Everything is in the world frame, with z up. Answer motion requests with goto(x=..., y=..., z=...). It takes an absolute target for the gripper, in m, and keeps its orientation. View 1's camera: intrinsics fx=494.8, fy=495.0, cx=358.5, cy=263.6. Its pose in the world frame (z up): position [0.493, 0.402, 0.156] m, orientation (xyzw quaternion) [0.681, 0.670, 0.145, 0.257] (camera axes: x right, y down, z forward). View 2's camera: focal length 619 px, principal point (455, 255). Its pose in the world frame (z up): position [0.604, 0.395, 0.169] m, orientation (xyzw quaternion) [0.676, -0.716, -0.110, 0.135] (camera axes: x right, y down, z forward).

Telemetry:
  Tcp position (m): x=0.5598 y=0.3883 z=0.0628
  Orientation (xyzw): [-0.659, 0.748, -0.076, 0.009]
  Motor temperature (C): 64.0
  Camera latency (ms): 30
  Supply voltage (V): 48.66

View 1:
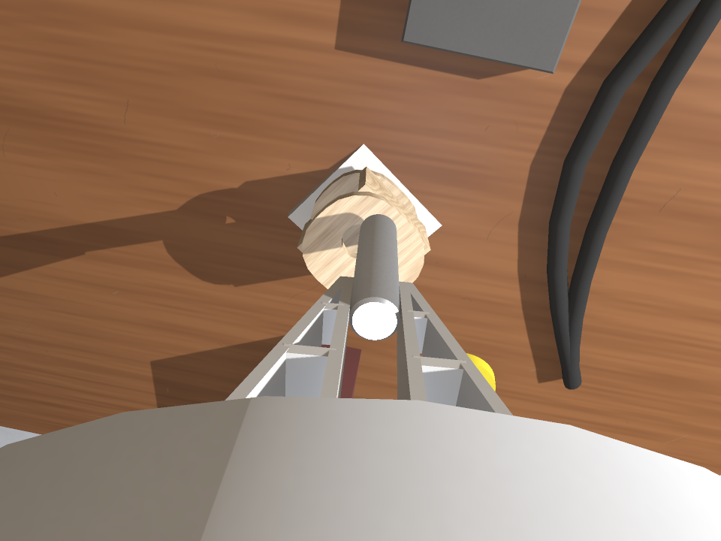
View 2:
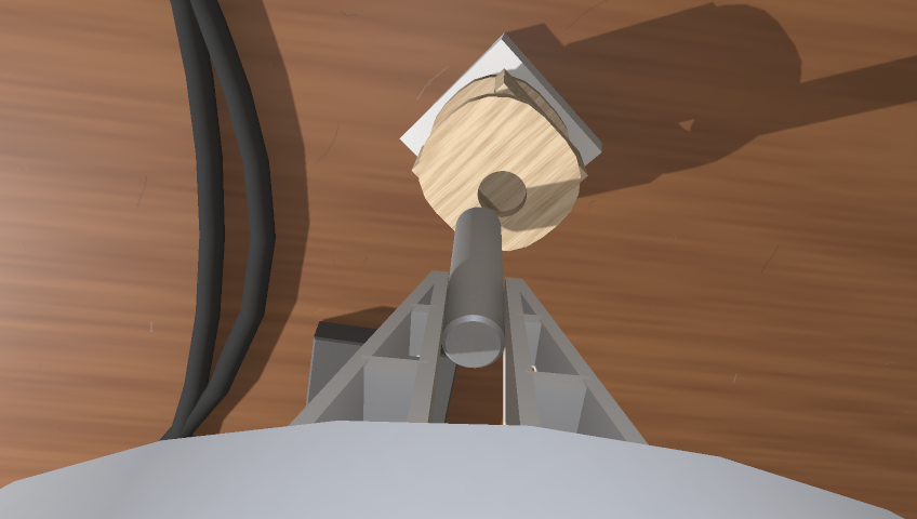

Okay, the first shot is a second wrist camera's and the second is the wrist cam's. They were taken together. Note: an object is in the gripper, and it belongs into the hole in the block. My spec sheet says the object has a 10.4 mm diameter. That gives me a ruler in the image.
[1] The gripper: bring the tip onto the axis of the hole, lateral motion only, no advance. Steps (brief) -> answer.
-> Now at x=0.5598 y=0.3883 z=0.0628
Move by x=0.0057 y=-0.0054 z=0.0013
x: 0.5598 + 0.0057 = 0.5655
y: 0.3883 - 0.0054 = 0.3829
z: 0.0628 + 0.0013 = 0.0641
Answer: goto(x=0.5655, y=0.3829, z=0.0641)
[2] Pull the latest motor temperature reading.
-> 64.0 C
